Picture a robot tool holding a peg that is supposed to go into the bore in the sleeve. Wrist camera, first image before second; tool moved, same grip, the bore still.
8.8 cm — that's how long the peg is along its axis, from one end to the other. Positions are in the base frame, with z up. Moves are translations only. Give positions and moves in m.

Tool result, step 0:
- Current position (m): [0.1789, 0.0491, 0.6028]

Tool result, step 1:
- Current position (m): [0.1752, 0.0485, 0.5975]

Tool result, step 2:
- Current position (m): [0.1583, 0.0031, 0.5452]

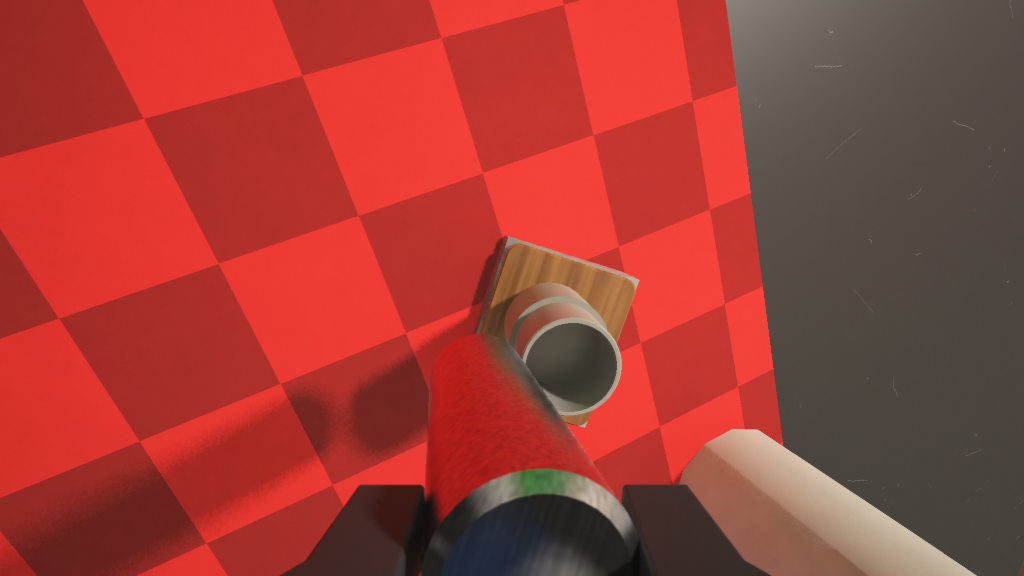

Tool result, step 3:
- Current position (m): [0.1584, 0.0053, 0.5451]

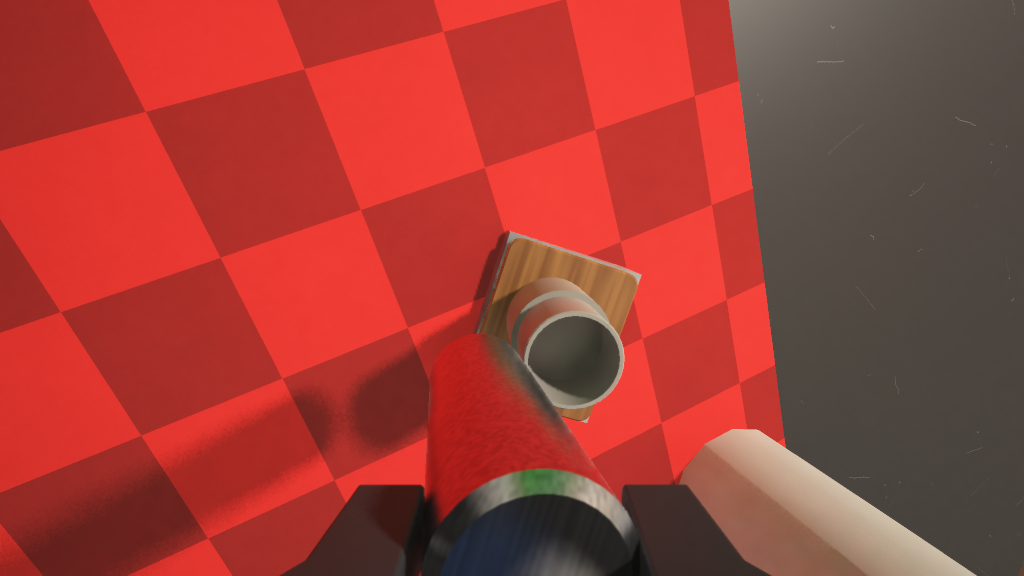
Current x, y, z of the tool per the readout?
[0.1584, 0.0053, 0.5451]
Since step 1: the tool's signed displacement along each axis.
[-0.0168, -0.0432, -0.0524]
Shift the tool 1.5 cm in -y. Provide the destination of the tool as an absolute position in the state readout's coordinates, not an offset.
[0.1584, -0.0097, 0.5451]
